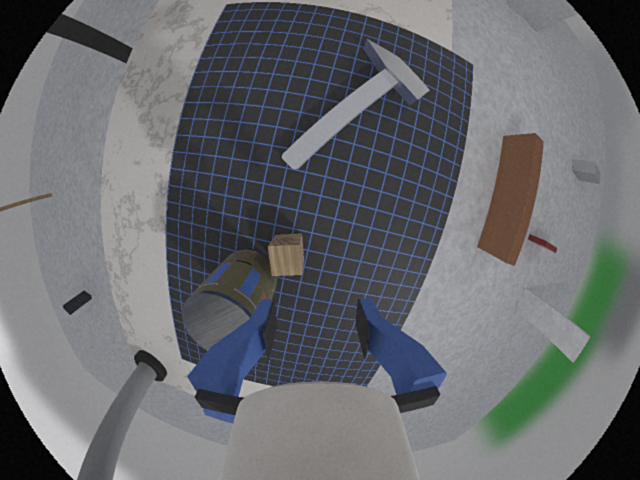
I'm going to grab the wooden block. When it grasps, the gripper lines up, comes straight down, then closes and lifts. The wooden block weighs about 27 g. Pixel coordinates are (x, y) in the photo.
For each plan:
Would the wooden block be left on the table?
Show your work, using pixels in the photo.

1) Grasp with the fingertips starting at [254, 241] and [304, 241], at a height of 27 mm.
Way in: clear.
The fingers overlap it by 15 mm from their tips.
Width at the pads: 32 mm
Once gripped, the pads press on it head-on.
Weight: about 27 g
Center of mass: [287, 253], 13 mm horizontally from the middle of where it's gripped
The pads can hold that.
Answer: No.
